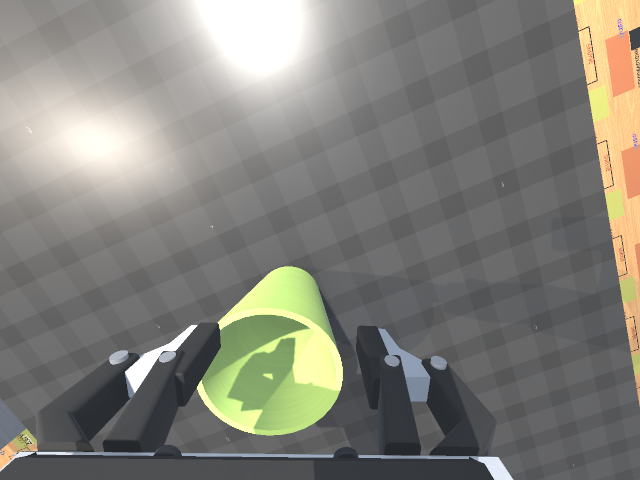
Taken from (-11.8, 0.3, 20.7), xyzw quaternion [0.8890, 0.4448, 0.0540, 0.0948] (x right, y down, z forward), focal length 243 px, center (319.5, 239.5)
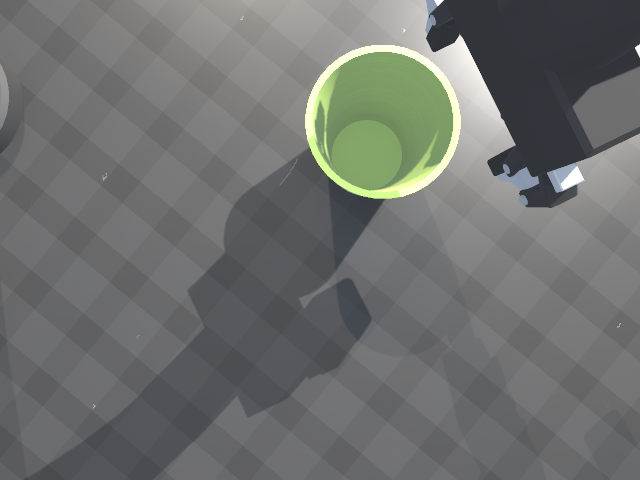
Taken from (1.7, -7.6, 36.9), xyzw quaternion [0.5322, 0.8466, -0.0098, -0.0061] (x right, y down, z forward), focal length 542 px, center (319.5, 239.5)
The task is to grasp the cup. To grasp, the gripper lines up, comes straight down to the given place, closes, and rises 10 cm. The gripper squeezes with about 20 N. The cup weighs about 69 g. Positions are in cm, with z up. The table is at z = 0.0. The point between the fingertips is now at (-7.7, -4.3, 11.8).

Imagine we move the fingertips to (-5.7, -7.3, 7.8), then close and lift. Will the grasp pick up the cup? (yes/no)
no
